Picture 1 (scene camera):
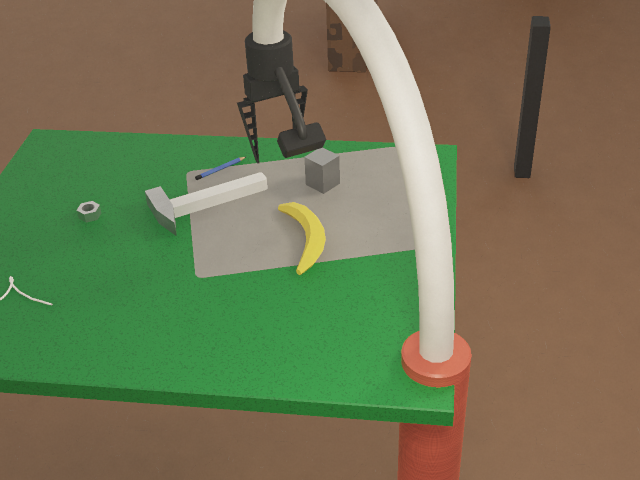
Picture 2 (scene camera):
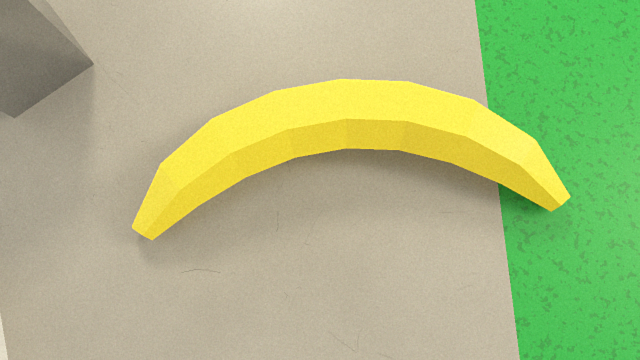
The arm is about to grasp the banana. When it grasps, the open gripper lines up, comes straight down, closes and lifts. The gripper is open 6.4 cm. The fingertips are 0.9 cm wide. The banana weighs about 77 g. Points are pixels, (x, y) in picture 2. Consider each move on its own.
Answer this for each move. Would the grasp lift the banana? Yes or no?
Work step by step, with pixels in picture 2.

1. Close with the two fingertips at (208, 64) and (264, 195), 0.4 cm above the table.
Way in: clear.
The fingers overlap it by 2.1 cm from their tips.
Width at the pads: 2.9 cm
Once gripped, the pads press on it about 5° from head-on.
Weight: about 77 g
Center of mass: (345, 137), 4.2 cm horizontally from the middle of where it's gripped
The pads can hold that.
Answer: Yes

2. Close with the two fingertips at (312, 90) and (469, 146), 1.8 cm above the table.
Way in: a finger hits the banana at (309, 88).
Answer: No

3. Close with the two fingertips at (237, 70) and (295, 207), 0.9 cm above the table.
Way in: clear.
The fingers overlap it by 1.6 cm from their tips.
Width at the pads: 2.8 cm
Once gripped, the pads press on it head-on.
Weight: about 77 g
Center of mass: (345, 137), 3.3 cm horizontally from the middle of where it's gripped
The pads can hold that.
Answer: Yes

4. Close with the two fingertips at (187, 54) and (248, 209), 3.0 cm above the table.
Way in: clear.
Between the pads: nothing. They close 0.6 cm short of it.
Answer: No

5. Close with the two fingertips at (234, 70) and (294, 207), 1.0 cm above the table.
Way in: clear.
The fingers overlap it by 1.6 cm from their tips.
Width at the pads: 2.8 cm
Once gripped, the pads press on it head-on.
Weight: about 77 g
Center of mass: (345, 137), 3.4 cm horizontally from the middle of where it's gripped
The pads can hold that.
Answer: Yes

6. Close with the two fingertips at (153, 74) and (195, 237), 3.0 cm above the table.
Way in: clear.
Between the pads: nothing. They close 0.7 cm short of it.
Answer: No
